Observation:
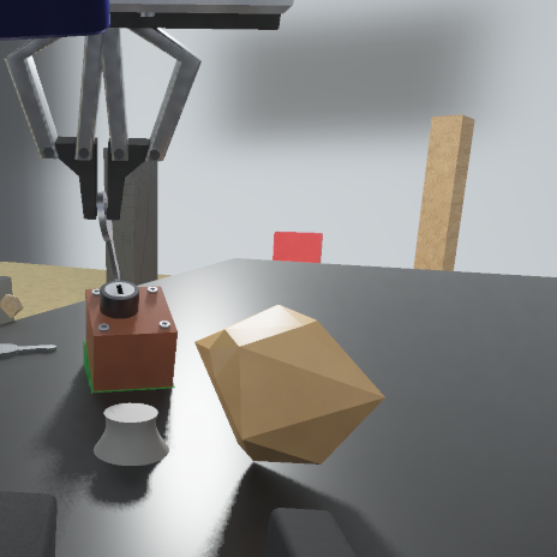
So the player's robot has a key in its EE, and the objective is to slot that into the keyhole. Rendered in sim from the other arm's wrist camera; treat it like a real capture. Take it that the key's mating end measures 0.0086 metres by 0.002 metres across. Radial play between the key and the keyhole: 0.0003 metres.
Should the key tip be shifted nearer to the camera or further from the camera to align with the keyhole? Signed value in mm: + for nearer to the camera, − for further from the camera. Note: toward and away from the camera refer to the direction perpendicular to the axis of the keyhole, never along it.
+5.3
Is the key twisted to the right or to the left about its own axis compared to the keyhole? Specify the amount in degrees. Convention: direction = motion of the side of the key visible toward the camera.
Unclear from this view: somewhere between 26° left and 7° right. A closer look or another angle would help.
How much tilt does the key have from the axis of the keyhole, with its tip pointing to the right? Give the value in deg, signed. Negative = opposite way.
+12
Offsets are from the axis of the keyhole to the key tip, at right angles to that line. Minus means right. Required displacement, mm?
-1.0 mm
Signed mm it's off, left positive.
1.0 mm
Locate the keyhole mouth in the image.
(119, 289)
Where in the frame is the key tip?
(118, 279)
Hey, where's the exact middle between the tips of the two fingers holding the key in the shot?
(102, 215)
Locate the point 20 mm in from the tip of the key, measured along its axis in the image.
(110, 243)
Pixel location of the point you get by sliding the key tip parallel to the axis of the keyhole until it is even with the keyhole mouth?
(117, 284)
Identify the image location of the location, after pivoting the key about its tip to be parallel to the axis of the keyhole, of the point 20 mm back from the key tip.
(119, 242)
